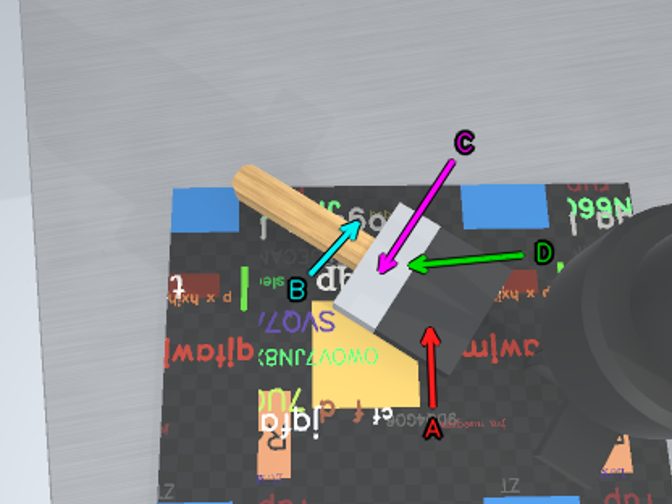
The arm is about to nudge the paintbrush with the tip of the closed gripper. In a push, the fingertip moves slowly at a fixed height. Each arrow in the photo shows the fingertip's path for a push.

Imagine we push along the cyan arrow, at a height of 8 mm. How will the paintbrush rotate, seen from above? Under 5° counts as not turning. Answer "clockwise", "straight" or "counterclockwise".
clockwise
